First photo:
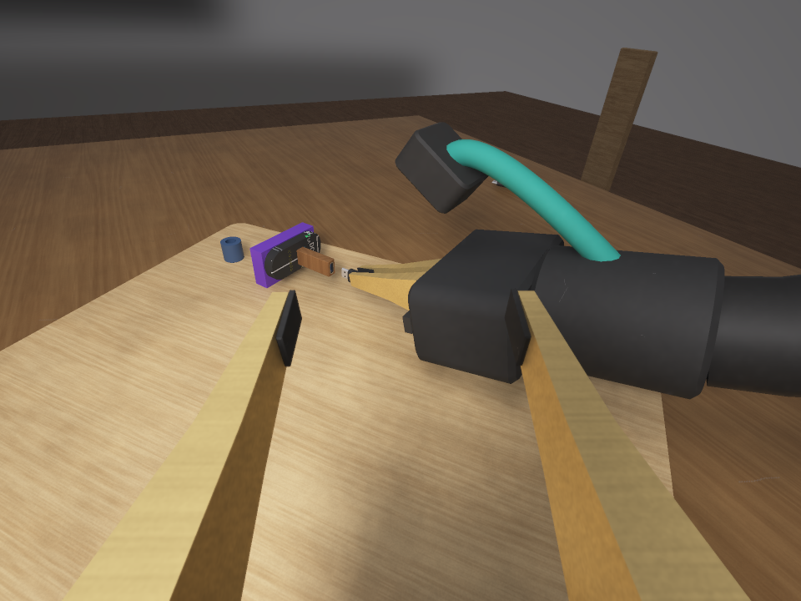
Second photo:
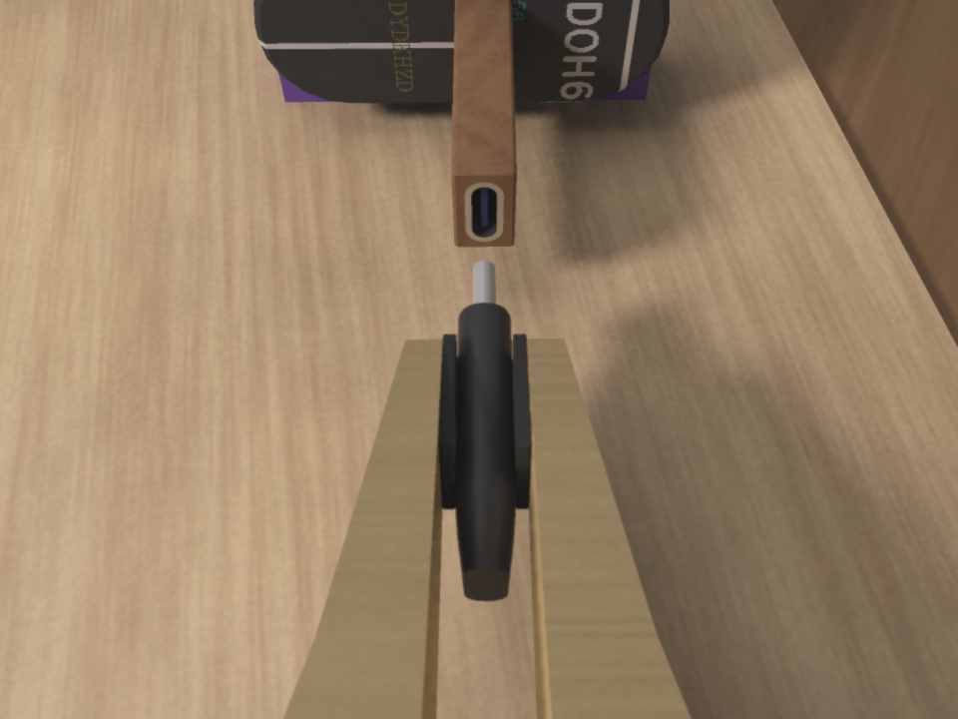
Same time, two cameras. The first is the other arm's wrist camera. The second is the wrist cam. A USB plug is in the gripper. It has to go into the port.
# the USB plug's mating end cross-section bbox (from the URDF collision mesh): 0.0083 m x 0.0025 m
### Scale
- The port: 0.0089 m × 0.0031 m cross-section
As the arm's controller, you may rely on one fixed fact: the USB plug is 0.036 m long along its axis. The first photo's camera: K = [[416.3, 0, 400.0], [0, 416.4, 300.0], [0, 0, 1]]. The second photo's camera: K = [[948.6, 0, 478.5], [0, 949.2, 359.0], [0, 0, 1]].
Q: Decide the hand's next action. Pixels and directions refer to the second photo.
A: It's lined up and straight, so slide it straight in.
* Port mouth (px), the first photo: x=331, y=267
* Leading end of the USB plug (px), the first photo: x=342, y=272
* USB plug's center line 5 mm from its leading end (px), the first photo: x=347, y=274
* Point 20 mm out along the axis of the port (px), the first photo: x=352, y=276
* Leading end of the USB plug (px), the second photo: x=484, y=282
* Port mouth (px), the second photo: x=484, y=212
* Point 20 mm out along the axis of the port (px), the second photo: x=484, y=349
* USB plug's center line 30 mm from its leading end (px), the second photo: x=485, y=525
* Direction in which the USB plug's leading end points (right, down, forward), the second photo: [0.00, -0.83, 0.56]
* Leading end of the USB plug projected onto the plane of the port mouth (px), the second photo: x=484, y=212
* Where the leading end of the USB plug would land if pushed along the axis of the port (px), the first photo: x=331, y=268
